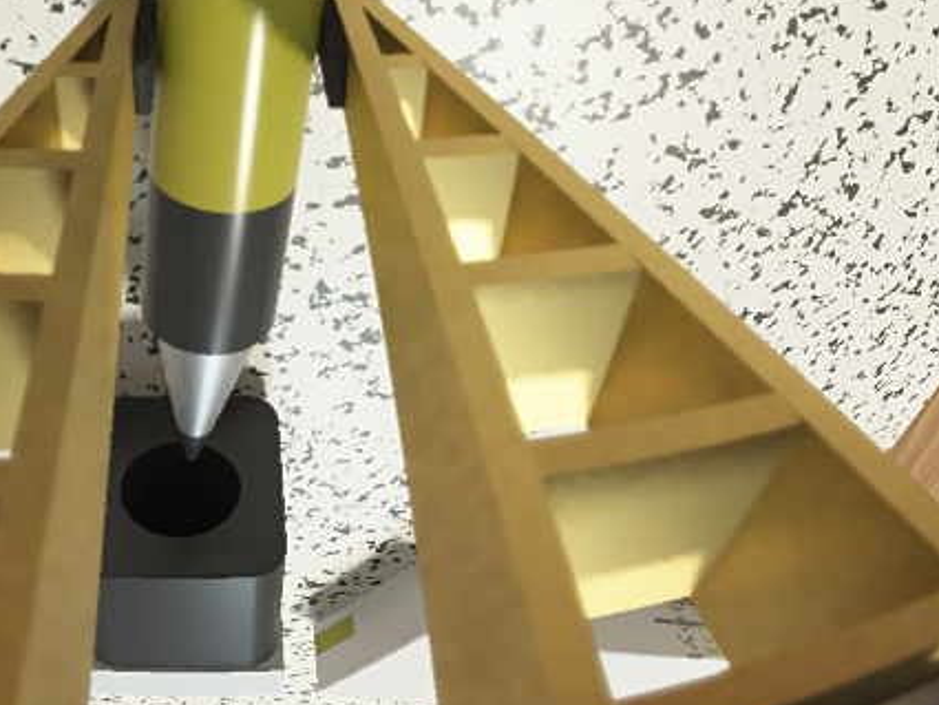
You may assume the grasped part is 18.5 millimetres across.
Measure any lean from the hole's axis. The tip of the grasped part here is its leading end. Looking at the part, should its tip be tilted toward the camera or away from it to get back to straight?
away
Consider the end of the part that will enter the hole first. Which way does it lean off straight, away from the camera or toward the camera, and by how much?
Toward the camera, 3°
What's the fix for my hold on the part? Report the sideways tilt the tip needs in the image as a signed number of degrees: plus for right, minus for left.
6°
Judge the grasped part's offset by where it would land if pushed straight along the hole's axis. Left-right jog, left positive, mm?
2.0 mm
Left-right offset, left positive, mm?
-2.0 mm
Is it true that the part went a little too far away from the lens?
No
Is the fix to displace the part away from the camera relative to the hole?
Yes
